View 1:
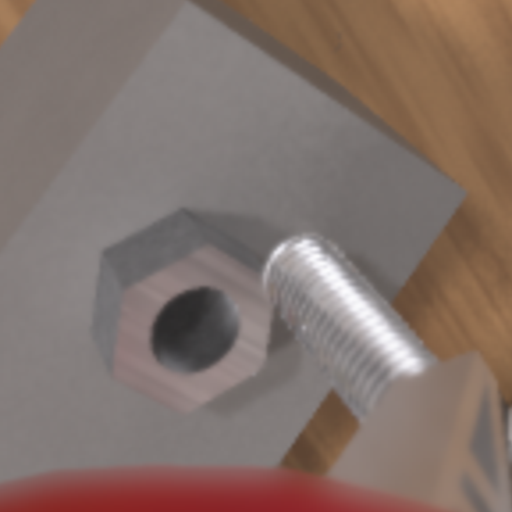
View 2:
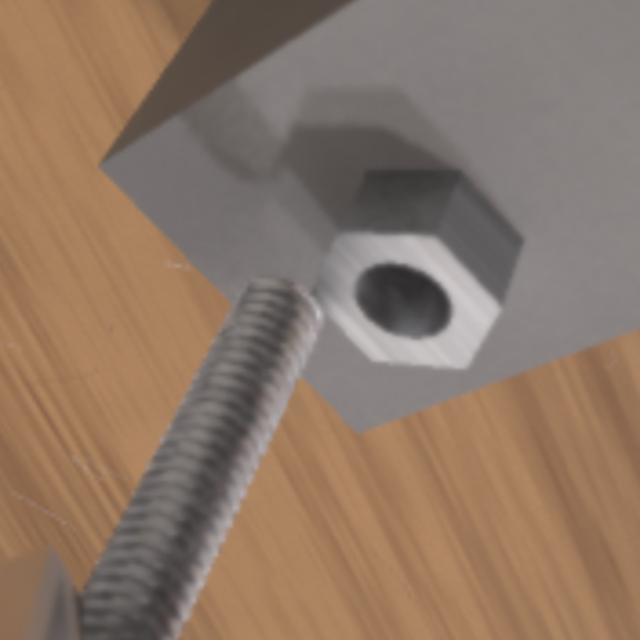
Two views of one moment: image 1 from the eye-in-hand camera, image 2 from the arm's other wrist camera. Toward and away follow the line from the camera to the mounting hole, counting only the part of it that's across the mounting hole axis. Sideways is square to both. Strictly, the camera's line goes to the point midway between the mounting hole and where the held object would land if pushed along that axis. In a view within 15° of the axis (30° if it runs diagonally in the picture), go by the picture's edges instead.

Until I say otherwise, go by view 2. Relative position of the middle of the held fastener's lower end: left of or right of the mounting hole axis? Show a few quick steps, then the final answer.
Tip at [281, 307], mounting hole at [402, 301]
Gap along the axis ≈ 1.1 mm
Pushed straight in, it lands at [285, 299]
Its miss has a component of 107.7 px left
Scale that way ≈ 11.73 px/mm
Offset = 107.7 / 11.73 = 9.2 mm
Answer: left
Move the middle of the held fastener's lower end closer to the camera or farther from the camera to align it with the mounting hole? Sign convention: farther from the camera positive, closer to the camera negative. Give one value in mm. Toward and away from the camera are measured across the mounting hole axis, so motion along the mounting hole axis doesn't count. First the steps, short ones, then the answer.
View 2: tip at [281, 307], mounting hole at [402, 301]
View 1: tip at [301, 271], mounting hole at [195, 330]
Let g be the gap along the axis, d the offset away from view 2's camera, and s the offset to the right in view 2
s ≈ -9.2 mm
In view 2 it looks 4.7 mm out along the axis: 0.71 g + 0.71 d + 0.03 s = 4.7
In view 1 it looks 0.9 mm out along the axis: 0.52 g - 0.7 d - 0.49 s = 0.9
Solving: g = 1.1 mm, d = 5.9 mm
Answer: -5.9
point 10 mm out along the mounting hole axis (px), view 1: [227, 381]
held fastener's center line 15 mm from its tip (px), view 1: [359, 342]
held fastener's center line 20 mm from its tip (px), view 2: [199, 473]
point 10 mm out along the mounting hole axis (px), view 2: [369, 382]
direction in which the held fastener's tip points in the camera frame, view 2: [0.42, -0.55, 0.72]
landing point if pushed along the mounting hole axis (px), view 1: [297, 266]
